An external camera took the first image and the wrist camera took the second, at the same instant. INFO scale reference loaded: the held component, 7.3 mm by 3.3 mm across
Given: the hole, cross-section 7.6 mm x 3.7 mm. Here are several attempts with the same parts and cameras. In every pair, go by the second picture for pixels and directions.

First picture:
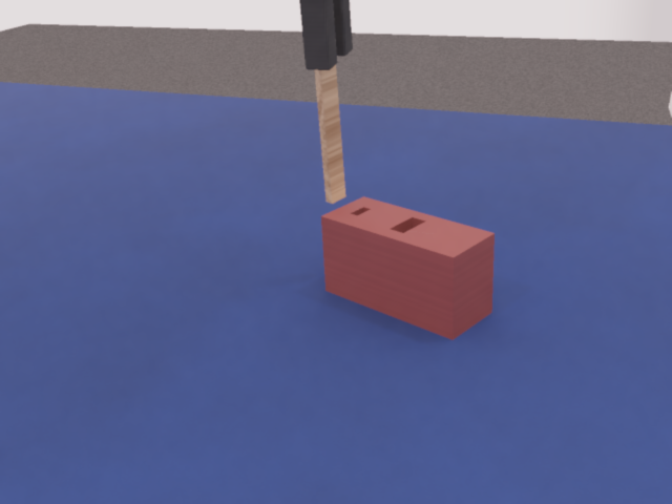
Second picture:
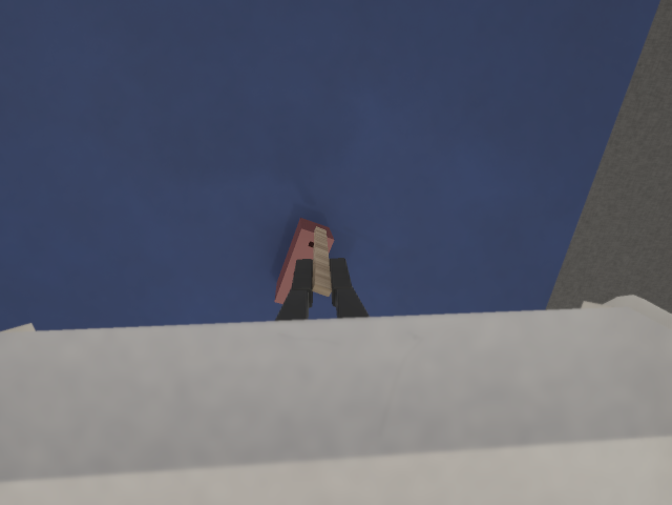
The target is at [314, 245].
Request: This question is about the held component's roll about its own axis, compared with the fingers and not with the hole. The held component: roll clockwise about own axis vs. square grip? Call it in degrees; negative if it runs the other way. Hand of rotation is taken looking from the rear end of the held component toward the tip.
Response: 24
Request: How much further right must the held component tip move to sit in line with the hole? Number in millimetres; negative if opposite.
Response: -6
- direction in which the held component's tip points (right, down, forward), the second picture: [-0.06, -0.37, 0.93]

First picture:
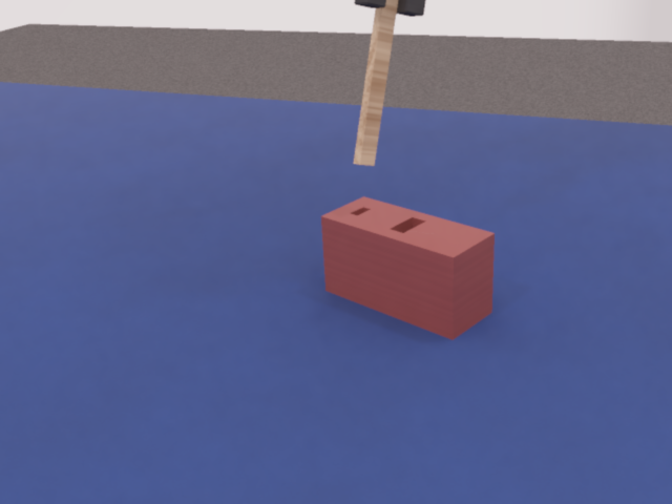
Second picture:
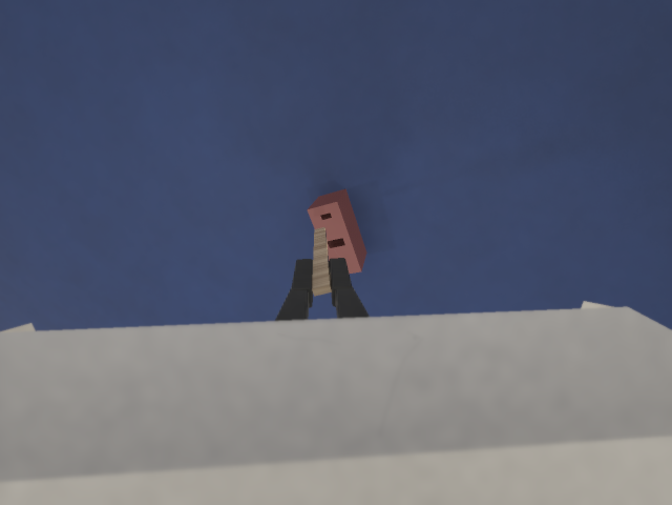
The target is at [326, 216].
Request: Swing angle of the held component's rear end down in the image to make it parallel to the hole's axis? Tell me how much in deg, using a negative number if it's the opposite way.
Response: 8
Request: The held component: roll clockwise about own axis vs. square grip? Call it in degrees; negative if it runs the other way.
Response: -13
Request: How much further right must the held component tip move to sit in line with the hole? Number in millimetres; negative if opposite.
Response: -1
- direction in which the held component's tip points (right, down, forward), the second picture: [-0.06, -0.37, 0.93]
